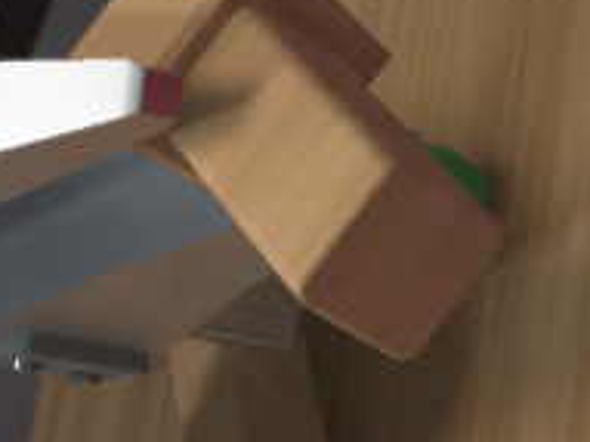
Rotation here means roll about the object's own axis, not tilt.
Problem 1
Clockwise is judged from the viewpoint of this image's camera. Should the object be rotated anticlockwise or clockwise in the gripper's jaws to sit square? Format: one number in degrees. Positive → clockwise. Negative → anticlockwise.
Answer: -16.8
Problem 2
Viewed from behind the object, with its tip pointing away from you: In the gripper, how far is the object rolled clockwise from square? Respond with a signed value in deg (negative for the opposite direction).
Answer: -16.8
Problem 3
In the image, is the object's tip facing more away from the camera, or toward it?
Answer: Toward
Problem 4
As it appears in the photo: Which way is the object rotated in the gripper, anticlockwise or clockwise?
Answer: Clockwise
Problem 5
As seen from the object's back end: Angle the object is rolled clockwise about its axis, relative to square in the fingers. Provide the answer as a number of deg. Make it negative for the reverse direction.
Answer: -16.8
